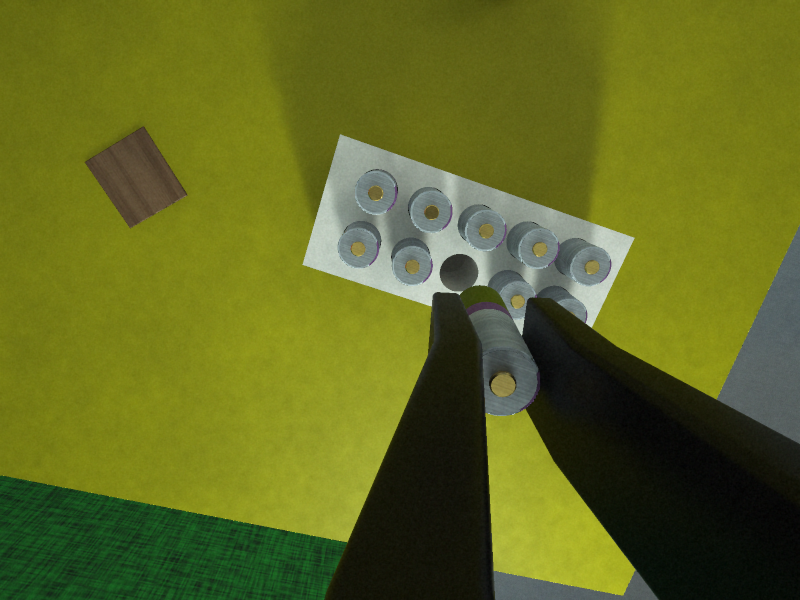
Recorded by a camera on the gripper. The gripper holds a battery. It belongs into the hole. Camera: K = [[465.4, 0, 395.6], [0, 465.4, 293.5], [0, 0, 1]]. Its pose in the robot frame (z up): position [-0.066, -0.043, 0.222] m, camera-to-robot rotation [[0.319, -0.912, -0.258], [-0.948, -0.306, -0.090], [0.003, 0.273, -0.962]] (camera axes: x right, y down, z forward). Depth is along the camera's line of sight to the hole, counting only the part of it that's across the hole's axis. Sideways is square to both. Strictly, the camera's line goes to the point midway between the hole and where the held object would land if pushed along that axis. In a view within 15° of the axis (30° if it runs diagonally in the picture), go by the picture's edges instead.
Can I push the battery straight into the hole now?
Not yet. Tilt the battery's rear end 3.6 degrees right and 3.9 degrees away from the camera, pivoting on its tip. Then guide it straight in.
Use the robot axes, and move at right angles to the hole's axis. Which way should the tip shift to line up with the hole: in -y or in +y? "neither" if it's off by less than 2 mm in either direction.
neither
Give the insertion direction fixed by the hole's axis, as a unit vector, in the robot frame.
[0.00, 0.00, -1.00]
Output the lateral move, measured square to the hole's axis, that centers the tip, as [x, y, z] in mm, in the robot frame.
[0.1, 0.0, 0.0]
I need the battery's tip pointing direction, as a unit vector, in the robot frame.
[0.00, -0.09, -1.00]
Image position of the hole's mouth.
(458, 273)
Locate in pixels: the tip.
(479, 308)
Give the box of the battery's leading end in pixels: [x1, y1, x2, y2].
[454, 284, 504, 332]
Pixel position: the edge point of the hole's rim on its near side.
(449, 256)
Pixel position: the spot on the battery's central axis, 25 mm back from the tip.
(488, 337)
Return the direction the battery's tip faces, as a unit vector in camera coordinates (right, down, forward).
[0.09, -0.25, 0.97]
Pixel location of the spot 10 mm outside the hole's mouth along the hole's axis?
(462, 279)
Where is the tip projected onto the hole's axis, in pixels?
(479, 308)
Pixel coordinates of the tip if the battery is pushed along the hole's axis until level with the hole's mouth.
(458, 273)
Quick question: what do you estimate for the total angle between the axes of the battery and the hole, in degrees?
5.3
